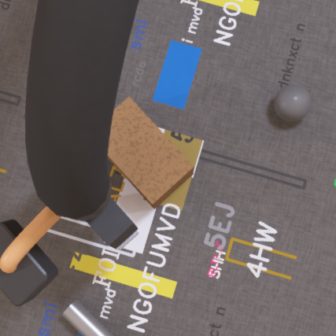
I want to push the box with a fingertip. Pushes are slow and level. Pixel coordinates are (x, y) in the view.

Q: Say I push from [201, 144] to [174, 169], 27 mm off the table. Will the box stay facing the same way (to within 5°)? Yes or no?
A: No
